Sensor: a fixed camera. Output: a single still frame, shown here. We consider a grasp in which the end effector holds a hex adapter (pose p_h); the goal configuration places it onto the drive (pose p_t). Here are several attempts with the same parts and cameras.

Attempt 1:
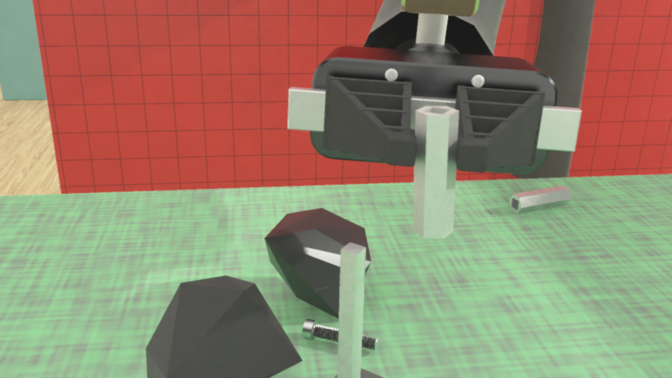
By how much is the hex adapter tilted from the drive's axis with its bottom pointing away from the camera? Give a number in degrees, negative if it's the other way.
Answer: -1
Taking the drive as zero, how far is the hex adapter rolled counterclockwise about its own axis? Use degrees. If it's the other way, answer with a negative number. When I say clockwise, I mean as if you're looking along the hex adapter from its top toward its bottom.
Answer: -3
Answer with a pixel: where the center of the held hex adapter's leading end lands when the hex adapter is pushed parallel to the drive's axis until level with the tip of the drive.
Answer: (432, 232)
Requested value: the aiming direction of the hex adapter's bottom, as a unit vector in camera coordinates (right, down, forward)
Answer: [0.02, 0.93, 0.36]

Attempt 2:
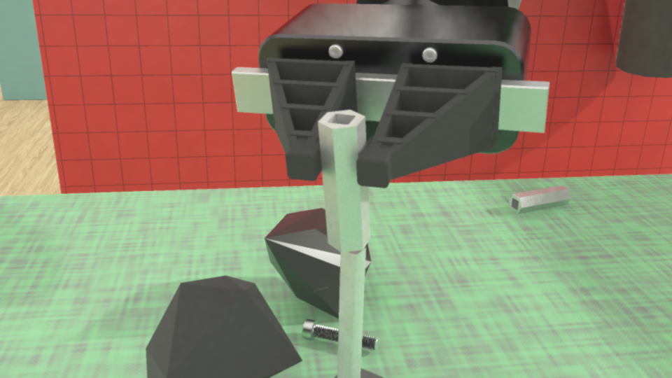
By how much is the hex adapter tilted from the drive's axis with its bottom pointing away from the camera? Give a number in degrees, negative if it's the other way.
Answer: 7
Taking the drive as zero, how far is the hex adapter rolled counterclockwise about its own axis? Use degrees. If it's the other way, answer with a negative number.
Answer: 10
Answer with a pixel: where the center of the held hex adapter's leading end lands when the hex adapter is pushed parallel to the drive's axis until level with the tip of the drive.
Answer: (349, 251)
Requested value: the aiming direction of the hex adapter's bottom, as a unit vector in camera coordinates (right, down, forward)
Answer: [0.06, 0.87, 0.49]

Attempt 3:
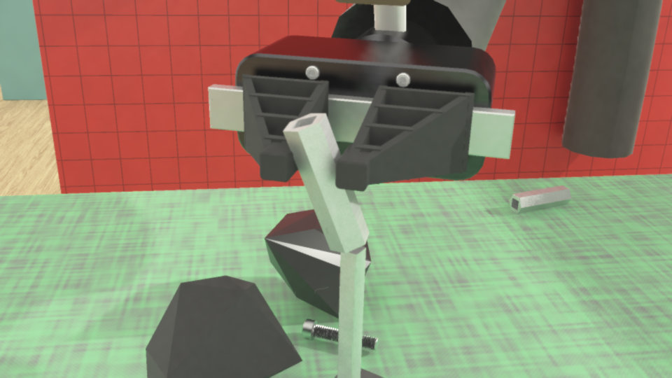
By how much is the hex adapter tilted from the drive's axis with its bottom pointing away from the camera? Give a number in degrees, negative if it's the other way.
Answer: 2
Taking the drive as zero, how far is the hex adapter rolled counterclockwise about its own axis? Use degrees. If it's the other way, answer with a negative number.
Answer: 18
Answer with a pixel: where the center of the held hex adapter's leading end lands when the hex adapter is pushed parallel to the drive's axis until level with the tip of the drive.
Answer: (349, 251)
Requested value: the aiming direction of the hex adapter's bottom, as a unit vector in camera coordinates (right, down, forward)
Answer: [0.33, 0.86, 0.39]

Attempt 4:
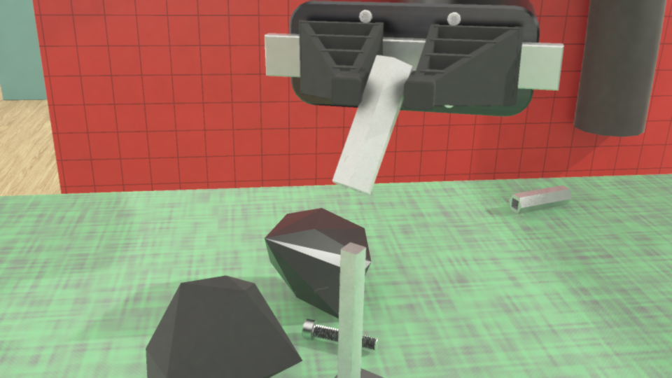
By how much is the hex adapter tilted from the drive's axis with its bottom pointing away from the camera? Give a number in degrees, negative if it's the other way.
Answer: -25
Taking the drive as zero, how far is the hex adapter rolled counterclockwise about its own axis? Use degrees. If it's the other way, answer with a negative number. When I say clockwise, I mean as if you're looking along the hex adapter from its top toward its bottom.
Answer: 19
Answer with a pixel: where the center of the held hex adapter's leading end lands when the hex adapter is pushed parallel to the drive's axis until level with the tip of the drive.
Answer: (349, 243)
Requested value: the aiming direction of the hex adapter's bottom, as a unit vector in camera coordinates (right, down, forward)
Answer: [-0.33, 0.94, -0.04]

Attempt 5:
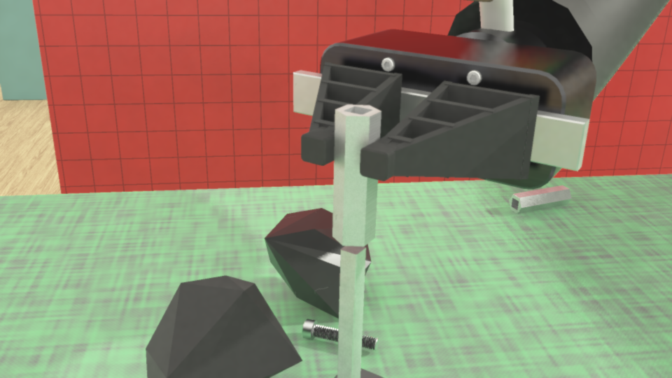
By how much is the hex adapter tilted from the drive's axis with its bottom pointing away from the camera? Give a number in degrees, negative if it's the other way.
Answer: 0
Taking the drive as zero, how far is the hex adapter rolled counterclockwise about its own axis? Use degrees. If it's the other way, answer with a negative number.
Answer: 0
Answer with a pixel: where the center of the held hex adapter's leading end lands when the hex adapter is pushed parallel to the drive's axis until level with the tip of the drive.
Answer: (353, 248)
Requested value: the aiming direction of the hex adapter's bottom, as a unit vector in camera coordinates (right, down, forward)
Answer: [-0.02, 0.92, 0.38]

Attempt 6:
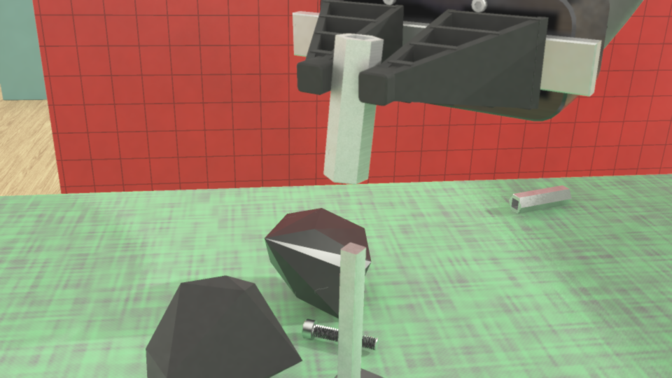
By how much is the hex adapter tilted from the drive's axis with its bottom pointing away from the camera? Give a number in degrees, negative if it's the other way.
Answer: -2
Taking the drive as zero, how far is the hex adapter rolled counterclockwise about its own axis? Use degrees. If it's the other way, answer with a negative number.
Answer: -1
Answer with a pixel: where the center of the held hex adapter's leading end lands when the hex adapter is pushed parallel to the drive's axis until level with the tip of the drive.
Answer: (343, 250)
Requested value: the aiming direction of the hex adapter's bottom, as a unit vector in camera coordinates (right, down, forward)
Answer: [-0.09, 0.93, 0.35]

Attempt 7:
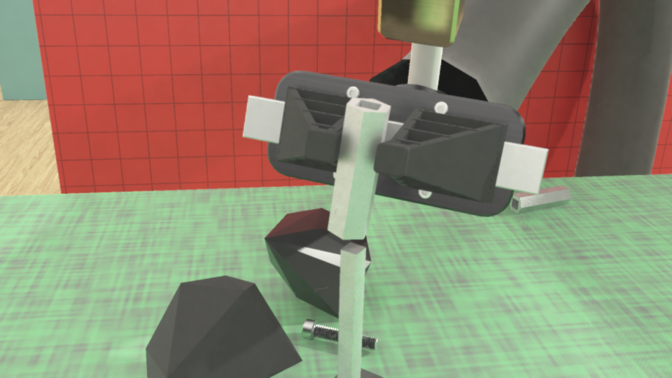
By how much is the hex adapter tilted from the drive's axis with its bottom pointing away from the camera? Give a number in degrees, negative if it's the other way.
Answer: 3
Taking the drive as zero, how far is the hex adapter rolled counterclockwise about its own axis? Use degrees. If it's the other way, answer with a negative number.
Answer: 18
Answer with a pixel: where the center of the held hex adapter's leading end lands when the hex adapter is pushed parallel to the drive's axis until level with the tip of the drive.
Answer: (347, 247)
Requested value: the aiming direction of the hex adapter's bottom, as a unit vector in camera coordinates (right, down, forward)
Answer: [-0.14, 0.90, 0.42]

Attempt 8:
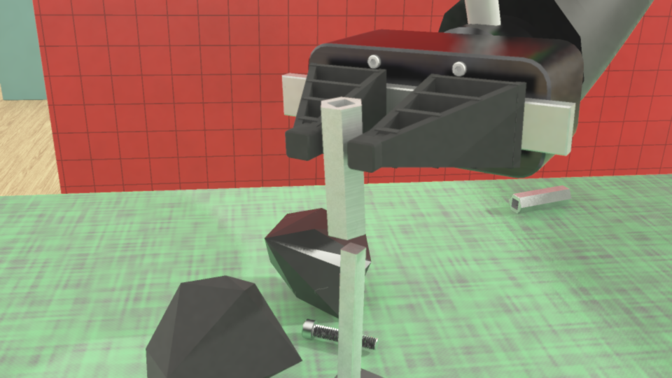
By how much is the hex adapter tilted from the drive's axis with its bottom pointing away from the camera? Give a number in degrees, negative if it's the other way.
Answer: 1
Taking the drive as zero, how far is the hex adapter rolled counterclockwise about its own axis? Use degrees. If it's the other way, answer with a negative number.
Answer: -27
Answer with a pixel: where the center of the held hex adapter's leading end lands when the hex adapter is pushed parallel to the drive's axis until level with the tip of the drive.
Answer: (346, 246)
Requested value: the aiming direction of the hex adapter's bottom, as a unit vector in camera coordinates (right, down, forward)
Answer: [0.05, 0.92, 0.39]
